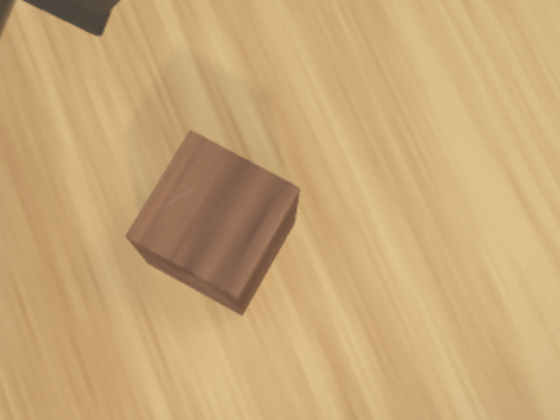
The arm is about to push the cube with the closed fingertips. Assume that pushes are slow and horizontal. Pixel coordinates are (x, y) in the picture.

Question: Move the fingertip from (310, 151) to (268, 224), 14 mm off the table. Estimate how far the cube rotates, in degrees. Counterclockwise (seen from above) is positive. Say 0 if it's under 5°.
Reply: -30
